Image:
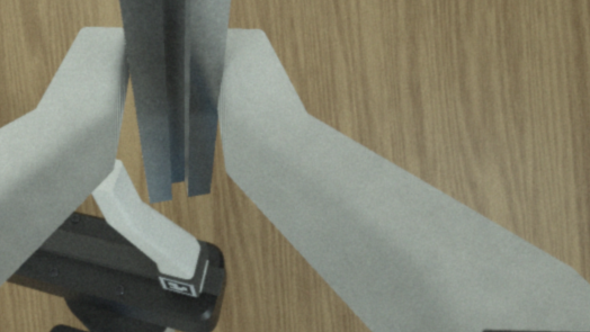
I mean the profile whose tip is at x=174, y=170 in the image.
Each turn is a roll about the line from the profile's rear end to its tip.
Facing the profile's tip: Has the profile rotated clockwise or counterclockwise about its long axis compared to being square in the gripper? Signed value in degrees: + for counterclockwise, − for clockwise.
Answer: -11
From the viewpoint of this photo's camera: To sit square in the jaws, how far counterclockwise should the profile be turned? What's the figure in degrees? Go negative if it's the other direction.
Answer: -11
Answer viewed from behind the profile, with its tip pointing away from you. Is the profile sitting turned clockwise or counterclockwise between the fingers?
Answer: Counterclockwise
